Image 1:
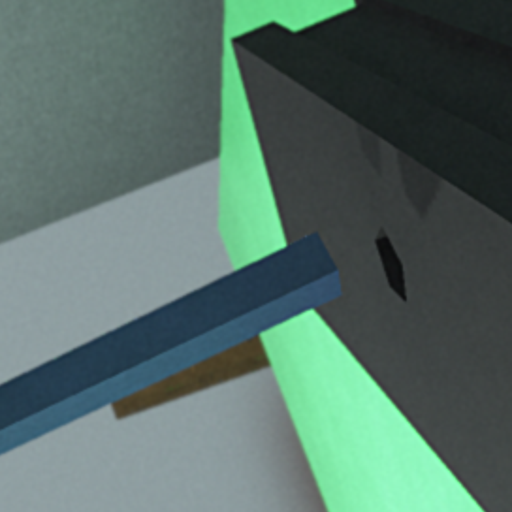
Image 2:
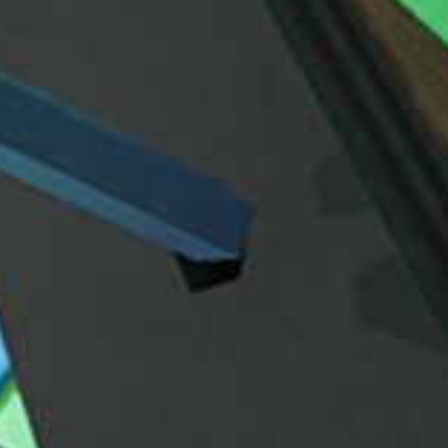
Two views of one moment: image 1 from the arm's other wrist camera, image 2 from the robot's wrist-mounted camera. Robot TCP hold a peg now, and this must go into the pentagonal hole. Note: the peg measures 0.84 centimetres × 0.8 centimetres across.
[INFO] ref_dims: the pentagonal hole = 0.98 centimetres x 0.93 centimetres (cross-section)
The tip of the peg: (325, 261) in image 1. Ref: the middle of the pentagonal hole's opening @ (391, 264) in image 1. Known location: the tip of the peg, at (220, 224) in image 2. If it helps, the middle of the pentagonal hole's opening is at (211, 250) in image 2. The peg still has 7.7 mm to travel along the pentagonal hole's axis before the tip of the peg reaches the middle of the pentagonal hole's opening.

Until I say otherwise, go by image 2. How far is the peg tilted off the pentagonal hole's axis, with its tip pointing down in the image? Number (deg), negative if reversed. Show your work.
Tip at (220, 224)
30 mm back along its center line: (28, 130)
If it were straight, that would be at (43, 102)
The difference has a component of 32.2 px down in the image
At about 10.79 px/mm, that's 32.2 / 10.79 = 3.0 mm
Its rear end leans asin(3.0 / 30) = 6° that way, so its tip points up in the image
So: -6

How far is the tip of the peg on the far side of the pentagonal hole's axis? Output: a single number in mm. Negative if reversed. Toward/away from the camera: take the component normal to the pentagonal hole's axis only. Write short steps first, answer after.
Image 2: tip at (220, 224), pentagonal hole at (211, 250)
Image 1: tip at (325, 261), pentagonal hole at (391, 264)
Let g be the gap along the axis, d the offset away from image 2's camera, and s the offset downward in image 2
s ≈ -2.7 mm
In image 2 it looks 0.6 mm out along the axis: 0.64 g + 0.77 d + 0.01 s = 0.6
In image 1 it looks 6.3 mm out along the axis: 0.98 g + 0.22 d - 0.01 s = 6.3
Solving: g = 7.6 mm, d = -5.5 mm
So: -5.5

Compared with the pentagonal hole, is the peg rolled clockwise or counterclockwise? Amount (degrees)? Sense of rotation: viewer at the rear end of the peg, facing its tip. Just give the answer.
clockwise, 14°
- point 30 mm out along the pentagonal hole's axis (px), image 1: (145, 353)
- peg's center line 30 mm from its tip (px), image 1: (87, 374)
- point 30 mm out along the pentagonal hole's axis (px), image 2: (42, 136)
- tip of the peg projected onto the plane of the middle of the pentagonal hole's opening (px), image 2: (261, 252)
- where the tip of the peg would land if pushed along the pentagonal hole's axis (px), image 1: (393, 236)

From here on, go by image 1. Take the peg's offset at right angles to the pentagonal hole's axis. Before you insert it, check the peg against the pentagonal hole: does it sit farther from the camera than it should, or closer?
Closer
